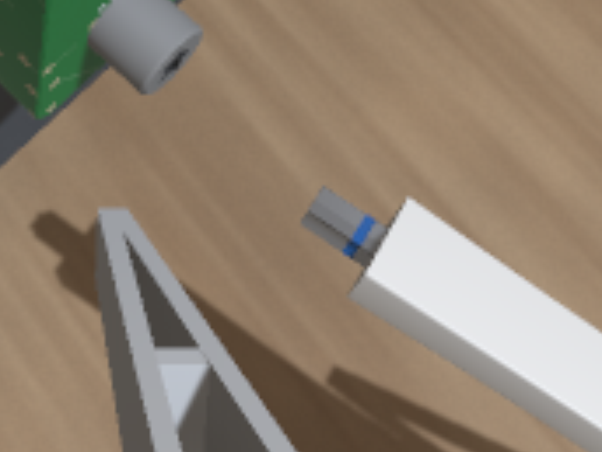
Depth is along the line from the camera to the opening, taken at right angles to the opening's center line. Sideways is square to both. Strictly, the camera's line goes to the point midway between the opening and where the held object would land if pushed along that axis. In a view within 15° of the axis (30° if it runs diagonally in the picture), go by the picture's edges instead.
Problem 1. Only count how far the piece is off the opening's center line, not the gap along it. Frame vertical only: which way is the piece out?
Toward the bottom
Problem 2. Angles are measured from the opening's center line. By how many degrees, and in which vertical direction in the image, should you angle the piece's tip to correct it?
9° up
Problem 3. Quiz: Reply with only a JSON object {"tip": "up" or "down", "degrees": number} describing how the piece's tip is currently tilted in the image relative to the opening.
{"tip": "down", "degrees": 9}
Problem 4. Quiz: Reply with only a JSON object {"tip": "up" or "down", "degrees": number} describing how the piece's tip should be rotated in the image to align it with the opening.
{"tip": "up", "degrees": 9}
